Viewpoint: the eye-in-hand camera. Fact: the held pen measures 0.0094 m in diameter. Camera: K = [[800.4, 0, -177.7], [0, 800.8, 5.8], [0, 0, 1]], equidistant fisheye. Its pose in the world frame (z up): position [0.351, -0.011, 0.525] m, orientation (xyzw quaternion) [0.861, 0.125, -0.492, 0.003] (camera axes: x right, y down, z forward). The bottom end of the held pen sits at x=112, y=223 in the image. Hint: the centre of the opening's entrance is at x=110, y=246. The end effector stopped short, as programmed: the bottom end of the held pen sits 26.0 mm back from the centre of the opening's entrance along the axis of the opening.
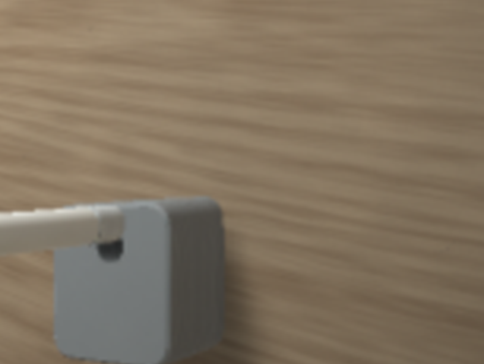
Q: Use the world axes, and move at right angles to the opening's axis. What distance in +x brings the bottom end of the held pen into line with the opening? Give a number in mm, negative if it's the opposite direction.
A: -16
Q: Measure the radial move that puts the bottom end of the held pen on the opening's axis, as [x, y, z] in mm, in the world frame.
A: [-15.9, -16.6, 0.0]
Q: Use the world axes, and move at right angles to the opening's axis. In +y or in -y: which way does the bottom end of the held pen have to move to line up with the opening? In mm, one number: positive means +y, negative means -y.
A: -17
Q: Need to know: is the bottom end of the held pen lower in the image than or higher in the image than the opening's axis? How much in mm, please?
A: Higher, 6 mm
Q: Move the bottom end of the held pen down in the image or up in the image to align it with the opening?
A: Down
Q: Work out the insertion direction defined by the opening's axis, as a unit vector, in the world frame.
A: [0.00, 0.00, -1.00]
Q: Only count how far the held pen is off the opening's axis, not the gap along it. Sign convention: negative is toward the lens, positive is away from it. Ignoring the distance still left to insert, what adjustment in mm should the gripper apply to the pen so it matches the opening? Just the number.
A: 22
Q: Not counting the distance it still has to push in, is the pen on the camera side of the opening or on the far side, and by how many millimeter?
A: On the camera side, 22 mm.
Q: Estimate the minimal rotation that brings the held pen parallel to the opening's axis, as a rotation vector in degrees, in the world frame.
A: [1, -2, 0]
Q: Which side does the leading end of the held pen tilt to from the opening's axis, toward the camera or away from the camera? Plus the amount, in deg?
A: Away, 3 degrees
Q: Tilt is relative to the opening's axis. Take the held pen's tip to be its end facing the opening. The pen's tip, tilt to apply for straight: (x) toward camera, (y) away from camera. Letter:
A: x
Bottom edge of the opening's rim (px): x=111, y=263
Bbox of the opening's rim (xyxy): [97, 229, 123, 263]
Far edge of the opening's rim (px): x=97, y=248
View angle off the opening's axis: 38 degrees
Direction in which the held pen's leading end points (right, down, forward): [0.82, 0.13, 0.55]
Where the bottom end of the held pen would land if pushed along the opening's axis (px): x=168, y=216
